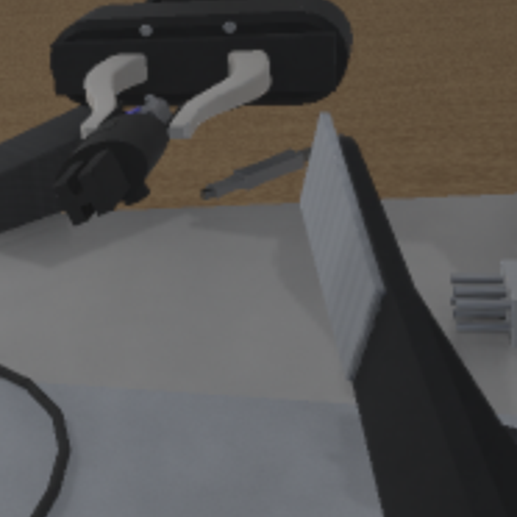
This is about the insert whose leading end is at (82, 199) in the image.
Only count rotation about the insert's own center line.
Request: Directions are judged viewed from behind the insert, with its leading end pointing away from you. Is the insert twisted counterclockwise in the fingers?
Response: no

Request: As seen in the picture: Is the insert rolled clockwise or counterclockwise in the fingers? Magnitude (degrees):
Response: counterclockwise, 24°

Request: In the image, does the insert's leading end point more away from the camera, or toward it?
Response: toward

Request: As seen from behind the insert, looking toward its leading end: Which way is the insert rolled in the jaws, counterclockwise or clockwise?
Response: clockwise
